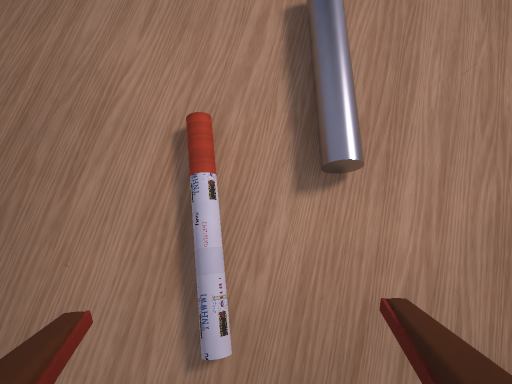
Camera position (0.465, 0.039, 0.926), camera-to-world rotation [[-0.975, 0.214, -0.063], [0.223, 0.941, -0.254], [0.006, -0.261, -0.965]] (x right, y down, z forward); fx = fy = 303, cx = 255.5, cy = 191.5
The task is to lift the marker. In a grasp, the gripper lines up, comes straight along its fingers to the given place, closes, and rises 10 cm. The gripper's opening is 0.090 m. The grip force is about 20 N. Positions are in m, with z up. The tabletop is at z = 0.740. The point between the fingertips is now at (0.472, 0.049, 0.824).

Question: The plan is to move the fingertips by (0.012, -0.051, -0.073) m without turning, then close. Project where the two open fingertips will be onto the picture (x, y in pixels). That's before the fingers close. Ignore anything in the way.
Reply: (128, 213) and (282, 207)

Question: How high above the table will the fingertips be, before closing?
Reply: 0.011 m

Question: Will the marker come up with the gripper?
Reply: Yes

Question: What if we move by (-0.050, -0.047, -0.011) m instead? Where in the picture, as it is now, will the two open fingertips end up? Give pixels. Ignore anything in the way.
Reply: (223, 158) and (449, 150)

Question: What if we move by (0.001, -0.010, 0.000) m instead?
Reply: (87, 285) and (368, 273)
